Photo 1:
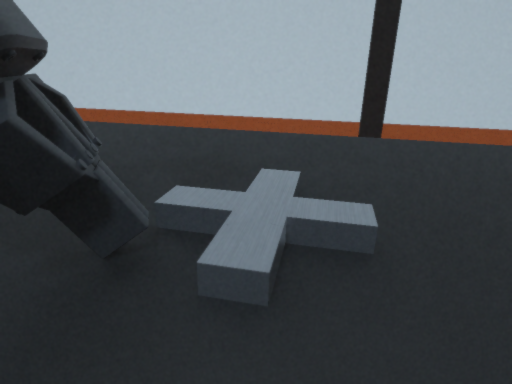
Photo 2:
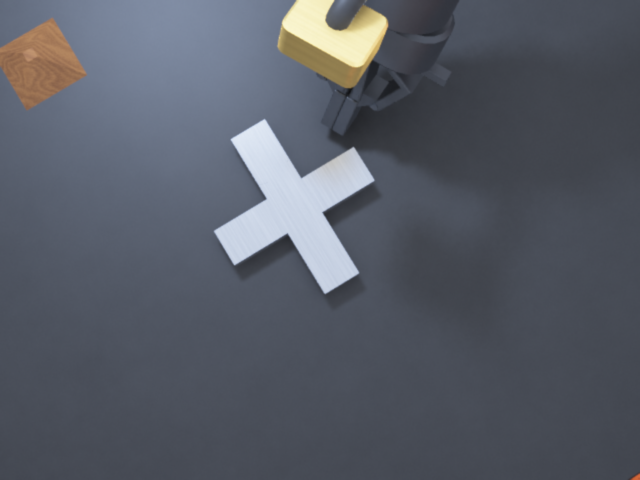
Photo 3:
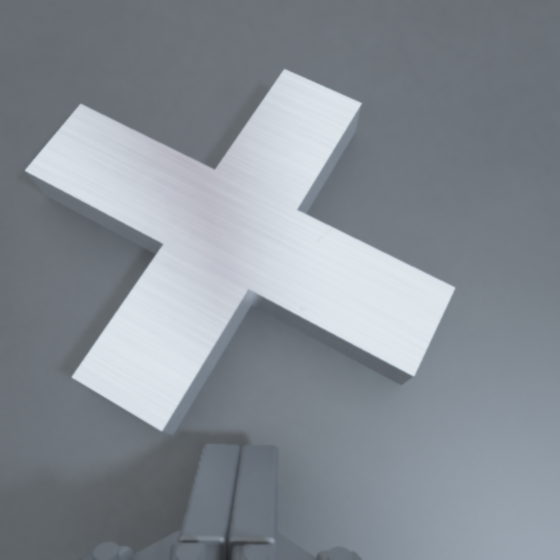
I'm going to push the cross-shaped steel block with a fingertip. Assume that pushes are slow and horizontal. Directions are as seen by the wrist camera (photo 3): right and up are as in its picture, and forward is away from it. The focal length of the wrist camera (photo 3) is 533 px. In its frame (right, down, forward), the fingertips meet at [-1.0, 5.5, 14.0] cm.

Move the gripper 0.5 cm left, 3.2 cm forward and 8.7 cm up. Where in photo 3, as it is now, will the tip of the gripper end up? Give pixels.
[231, 181]

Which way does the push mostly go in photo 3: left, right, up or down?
up

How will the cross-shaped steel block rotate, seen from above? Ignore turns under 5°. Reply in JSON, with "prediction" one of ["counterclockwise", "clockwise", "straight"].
{"prediction": "straight"}
